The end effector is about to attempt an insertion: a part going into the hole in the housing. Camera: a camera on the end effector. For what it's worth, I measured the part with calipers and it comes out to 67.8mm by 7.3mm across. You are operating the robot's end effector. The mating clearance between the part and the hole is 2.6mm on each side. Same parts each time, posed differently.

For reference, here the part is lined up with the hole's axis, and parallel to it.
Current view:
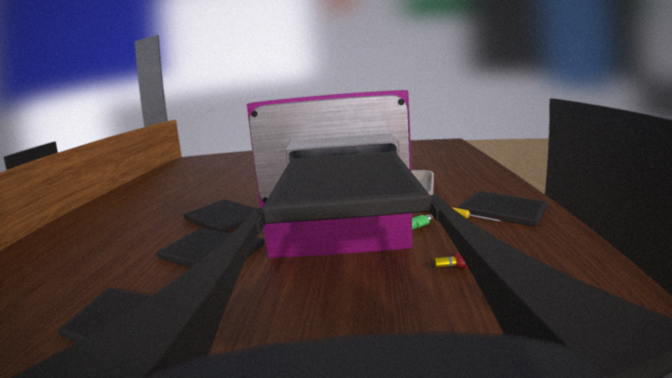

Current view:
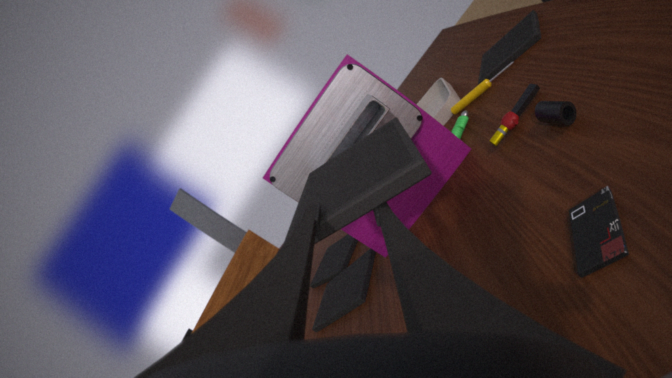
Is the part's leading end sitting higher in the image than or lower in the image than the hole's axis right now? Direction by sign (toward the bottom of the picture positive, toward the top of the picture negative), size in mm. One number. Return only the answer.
-2.2

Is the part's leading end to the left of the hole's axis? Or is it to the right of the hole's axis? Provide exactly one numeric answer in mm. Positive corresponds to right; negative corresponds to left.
1.8
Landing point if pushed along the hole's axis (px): (352, 142)

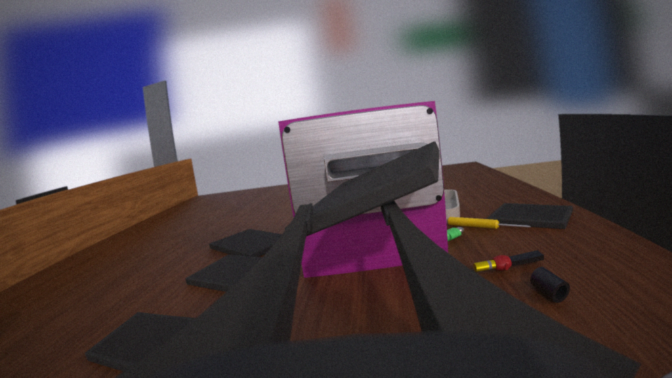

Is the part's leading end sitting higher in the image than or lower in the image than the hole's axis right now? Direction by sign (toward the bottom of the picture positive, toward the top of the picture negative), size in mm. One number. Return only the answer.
0.9

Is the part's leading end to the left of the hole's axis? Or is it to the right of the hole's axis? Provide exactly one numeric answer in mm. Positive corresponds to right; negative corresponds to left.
3.9
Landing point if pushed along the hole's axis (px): (386, 164)

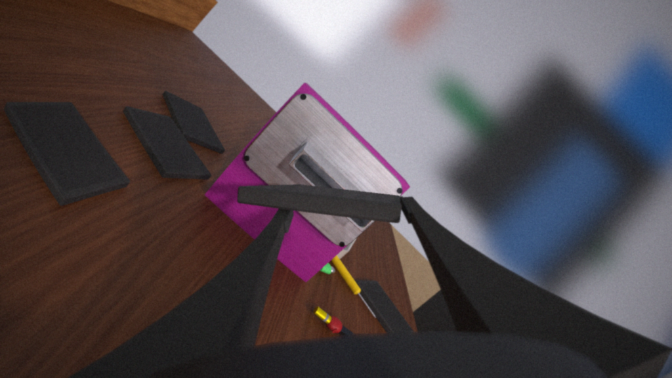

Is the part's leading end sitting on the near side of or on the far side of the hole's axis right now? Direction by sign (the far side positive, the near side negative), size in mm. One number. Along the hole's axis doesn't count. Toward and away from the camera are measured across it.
-8.2

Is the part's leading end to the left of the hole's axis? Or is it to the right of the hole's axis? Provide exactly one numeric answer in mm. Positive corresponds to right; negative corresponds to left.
9.6
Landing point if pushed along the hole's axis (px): (346, 181)
